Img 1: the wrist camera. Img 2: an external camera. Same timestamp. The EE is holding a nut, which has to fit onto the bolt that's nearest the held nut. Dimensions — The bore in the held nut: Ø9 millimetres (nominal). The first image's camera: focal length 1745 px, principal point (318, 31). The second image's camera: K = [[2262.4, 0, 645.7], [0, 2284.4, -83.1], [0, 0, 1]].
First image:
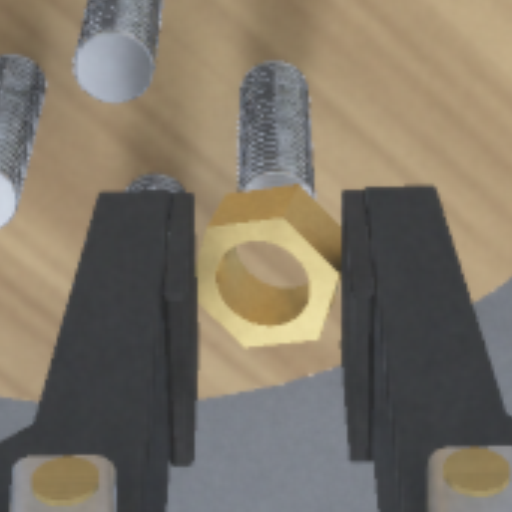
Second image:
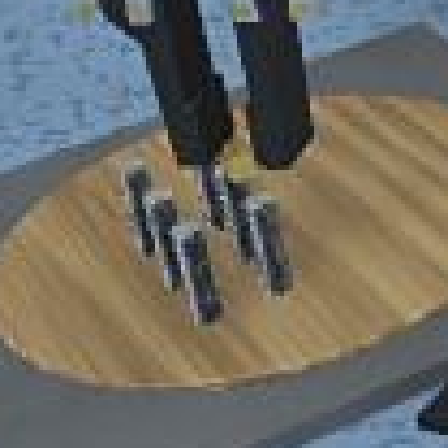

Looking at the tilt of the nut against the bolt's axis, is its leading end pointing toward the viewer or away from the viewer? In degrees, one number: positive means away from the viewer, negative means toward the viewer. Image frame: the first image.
1
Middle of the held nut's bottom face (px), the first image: (280, 246)
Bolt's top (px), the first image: (276, 206)
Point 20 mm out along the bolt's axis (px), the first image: (279, 318)
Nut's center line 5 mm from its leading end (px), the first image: (267, 273)
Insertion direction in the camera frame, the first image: [-0.03, -0.41, 0.91]
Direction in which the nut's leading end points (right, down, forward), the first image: [0.22, -0.39, 0.89]
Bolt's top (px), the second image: (258, 199)
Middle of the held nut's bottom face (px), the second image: (253, 168)
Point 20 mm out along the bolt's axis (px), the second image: (243, 130)
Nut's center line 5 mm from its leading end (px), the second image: (245, 151)
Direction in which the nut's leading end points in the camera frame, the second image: [0.37, 0.88, 0.29]
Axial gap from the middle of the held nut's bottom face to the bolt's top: 8.8 mm
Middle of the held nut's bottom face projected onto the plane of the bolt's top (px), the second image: (260, 198)
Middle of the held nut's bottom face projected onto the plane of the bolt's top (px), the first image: (279, 201)
